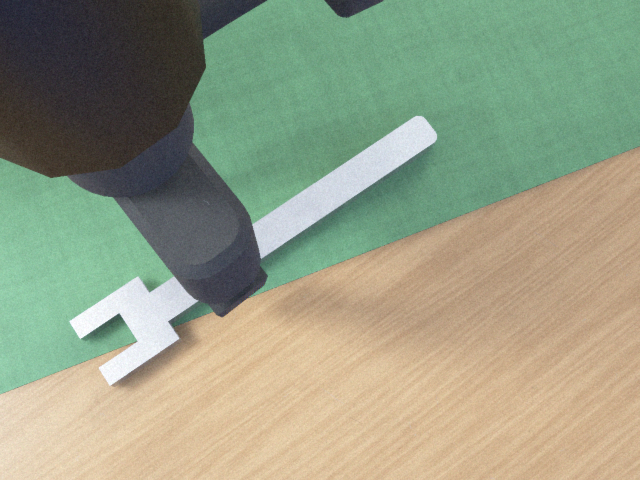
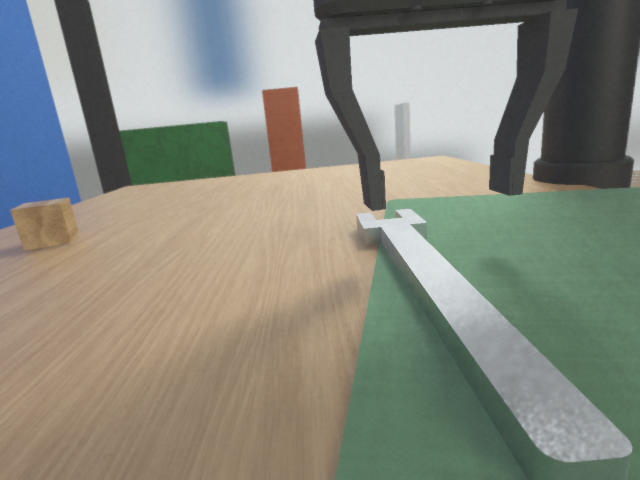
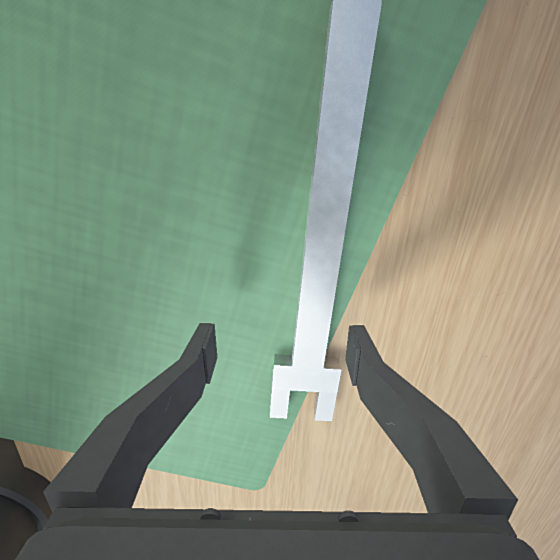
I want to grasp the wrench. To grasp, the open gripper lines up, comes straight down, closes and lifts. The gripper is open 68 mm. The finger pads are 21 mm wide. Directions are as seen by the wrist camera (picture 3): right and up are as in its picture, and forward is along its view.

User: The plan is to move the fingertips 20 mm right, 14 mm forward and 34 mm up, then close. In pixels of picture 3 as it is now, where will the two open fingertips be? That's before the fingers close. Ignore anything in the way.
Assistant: [257, 276] and [377, 277]

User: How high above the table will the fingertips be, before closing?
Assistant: 6 mm

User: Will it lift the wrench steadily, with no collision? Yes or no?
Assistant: Yes
